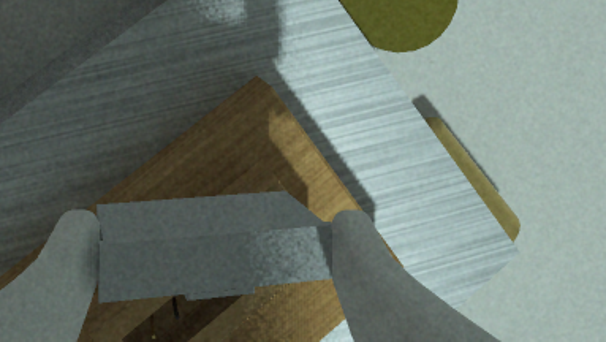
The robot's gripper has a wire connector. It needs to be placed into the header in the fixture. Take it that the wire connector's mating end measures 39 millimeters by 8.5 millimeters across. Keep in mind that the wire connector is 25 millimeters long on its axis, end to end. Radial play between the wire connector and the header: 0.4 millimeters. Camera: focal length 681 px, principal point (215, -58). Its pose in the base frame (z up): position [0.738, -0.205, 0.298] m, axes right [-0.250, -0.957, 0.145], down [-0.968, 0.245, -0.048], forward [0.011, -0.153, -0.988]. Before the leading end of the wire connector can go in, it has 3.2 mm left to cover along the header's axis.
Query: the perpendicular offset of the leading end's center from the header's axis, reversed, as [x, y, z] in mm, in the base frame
[-16.9, -0.1, 0.0]
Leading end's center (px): (193, 218)

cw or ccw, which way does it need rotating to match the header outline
ccw
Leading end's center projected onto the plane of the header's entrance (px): (192, 213)
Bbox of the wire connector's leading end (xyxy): [96, 190, 286, 249]

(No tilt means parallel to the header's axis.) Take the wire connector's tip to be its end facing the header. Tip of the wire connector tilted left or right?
Left

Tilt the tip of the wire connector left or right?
Right

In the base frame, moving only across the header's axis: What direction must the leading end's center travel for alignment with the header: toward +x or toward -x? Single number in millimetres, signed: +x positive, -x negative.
-17
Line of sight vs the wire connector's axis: 19.4 deg
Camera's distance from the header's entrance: 15.9 cm

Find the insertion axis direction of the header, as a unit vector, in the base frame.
[0.00, 0.00, -1.00]
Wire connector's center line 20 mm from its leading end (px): (215, 252)
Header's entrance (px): (212, 292)

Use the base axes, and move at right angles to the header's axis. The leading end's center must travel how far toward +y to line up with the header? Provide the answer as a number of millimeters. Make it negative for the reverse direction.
0
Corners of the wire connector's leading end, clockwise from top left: (96, 204), (285, 190), (286, 232), (96, 249)

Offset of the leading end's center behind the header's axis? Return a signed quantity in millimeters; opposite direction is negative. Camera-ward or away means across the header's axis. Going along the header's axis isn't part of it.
-17

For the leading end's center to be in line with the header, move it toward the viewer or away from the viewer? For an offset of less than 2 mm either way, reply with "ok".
Away
